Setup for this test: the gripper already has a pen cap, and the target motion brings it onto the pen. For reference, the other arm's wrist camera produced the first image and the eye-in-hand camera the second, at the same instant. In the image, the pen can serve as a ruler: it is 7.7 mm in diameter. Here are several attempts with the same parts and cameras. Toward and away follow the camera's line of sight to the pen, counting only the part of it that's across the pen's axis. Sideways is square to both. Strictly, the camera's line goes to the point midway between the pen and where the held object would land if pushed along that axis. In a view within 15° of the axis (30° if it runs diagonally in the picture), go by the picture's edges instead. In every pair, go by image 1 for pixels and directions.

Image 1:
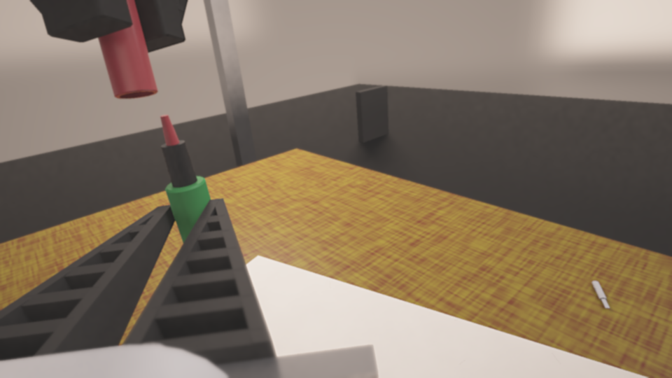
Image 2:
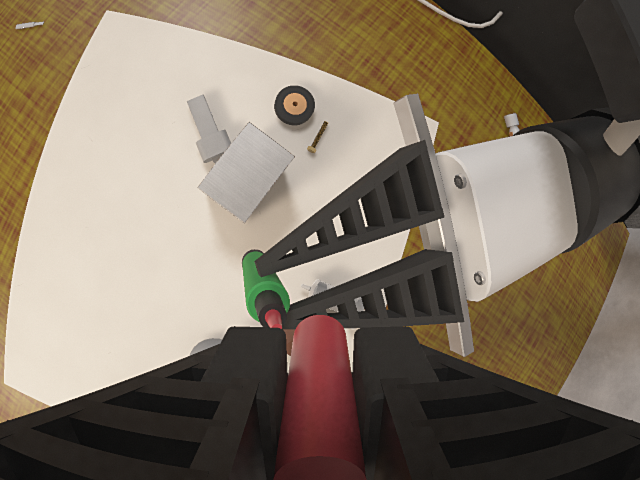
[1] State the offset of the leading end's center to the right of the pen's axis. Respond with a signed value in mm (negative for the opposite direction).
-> -5
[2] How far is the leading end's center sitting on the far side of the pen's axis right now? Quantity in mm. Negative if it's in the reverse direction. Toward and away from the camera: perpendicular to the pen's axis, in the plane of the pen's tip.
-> -6
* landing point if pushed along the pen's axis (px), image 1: x=146, y=122
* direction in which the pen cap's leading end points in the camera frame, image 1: [0.19, 0.97, 0.15]

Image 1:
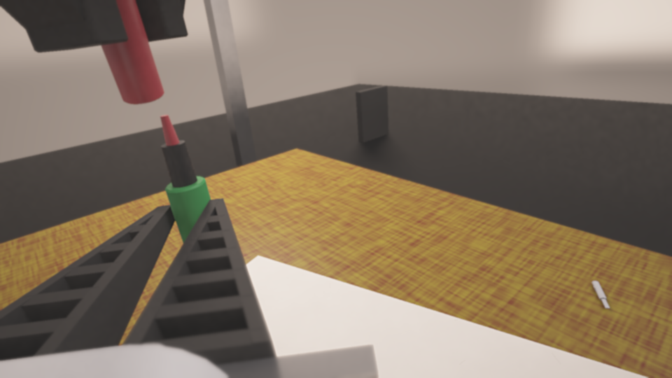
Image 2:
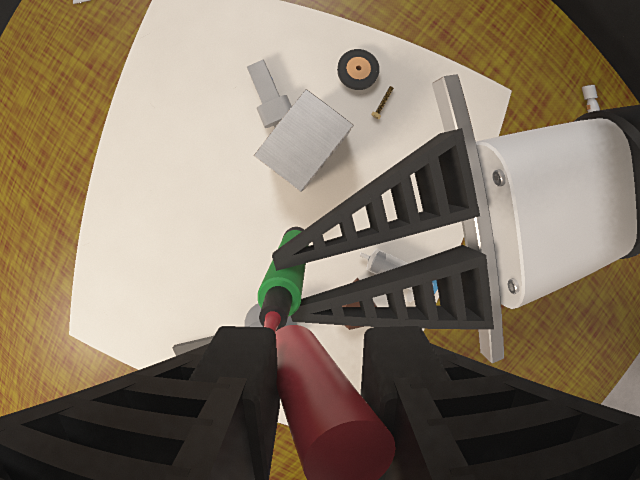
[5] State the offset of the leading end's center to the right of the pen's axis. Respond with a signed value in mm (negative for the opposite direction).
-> -4
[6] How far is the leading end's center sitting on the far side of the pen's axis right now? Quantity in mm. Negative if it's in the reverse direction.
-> -5
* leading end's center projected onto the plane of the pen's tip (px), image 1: x=151, y=120
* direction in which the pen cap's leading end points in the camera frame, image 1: [0.01, 0.78, 0.62]

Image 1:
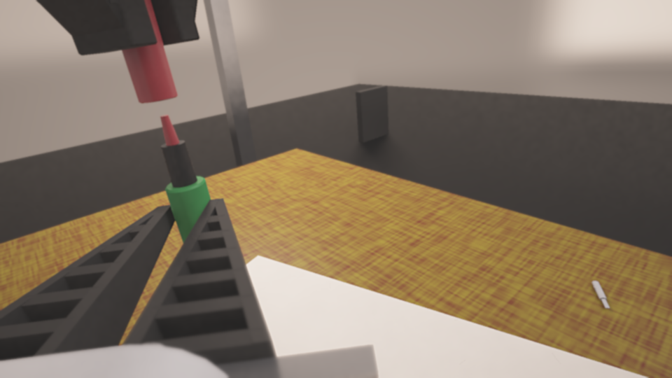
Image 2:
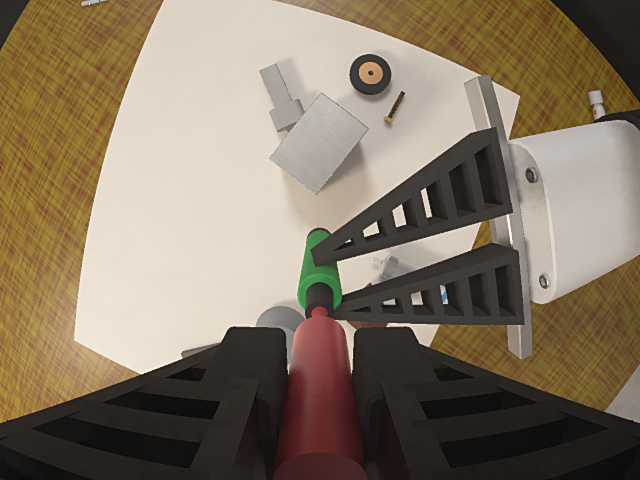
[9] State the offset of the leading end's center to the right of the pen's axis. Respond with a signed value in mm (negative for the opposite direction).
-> 0
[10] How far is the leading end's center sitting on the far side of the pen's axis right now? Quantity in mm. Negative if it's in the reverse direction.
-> 0
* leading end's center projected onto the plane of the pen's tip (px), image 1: x=164, y=115
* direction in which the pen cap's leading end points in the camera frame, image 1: [0.13, 0.91, 0.39]

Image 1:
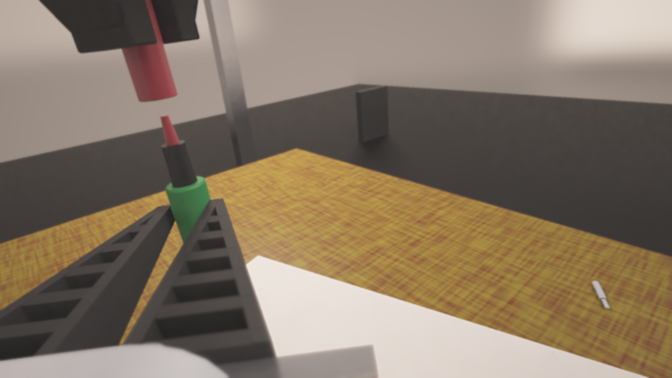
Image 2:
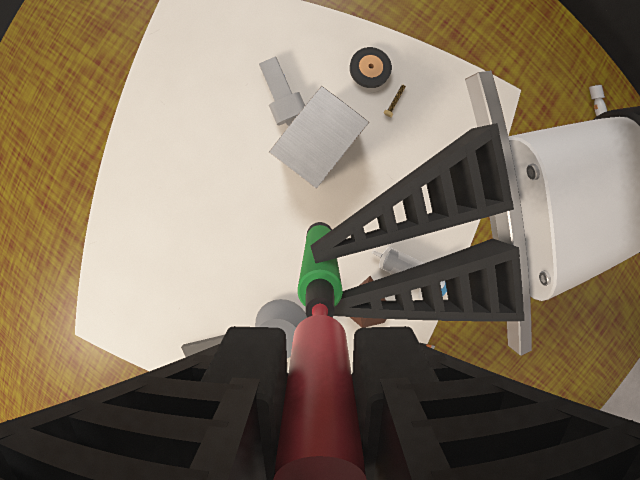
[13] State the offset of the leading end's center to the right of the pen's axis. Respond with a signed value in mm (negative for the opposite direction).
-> 0
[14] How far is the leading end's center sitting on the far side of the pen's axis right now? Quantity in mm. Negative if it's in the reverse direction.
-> 0
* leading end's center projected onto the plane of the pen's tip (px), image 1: x=164, y=115
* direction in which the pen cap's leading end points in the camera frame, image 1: [0.12, 0.91, 0.39]

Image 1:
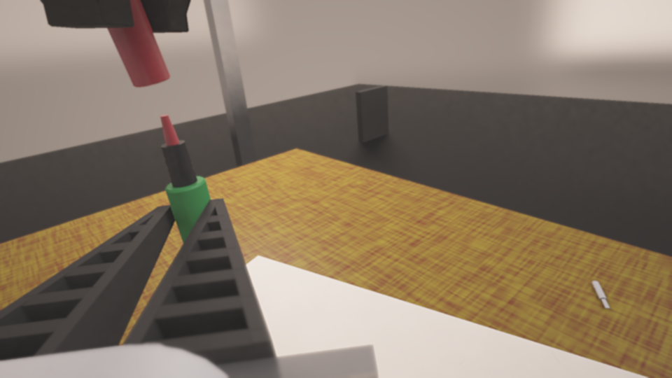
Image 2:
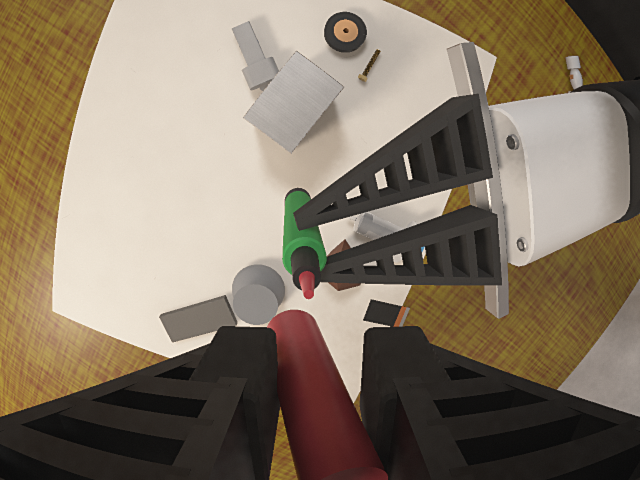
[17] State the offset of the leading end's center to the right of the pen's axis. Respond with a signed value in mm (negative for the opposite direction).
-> 0
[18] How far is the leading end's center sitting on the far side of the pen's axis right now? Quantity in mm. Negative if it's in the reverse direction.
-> 5
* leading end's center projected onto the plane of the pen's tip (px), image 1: x=162, y=113
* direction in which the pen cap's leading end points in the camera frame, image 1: [0.16, 0.84, 0.52]
